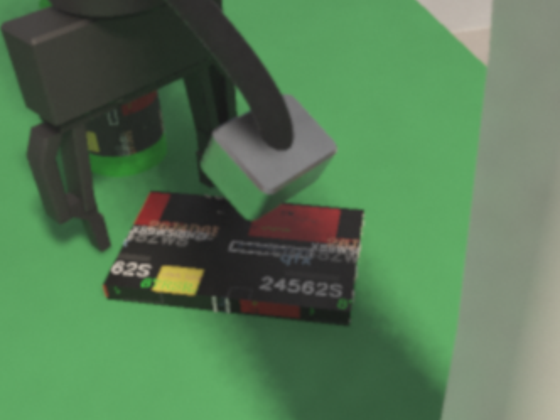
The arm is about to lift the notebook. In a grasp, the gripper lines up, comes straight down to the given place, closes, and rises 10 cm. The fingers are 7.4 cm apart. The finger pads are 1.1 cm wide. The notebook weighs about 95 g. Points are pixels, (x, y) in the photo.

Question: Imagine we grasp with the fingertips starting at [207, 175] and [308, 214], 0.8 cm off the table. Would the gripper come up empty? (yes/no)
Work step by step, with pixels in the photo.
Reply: Way in: a finger hits the notebook at [312, 205].
Answer: yes
